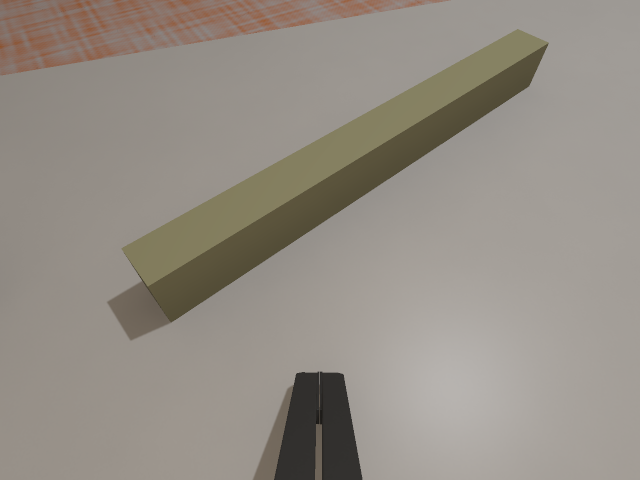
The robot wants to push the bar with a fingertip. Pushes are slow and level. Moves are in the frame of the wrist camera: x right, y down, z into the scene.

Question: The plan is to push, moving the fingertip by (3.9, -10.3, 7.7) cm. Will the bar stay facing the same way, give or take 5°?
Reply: Yes.

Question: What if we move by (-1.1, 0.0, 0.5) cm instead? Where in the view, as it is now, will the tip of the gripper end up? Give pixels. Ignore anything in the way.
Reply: (285, 373)

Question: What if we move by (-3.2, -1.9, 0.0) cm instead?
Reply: (220, 317)

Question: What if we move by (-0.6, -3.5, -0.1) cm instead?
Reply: (300, 270)

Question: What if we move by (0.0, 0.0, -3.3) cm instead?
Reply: (319, 423)
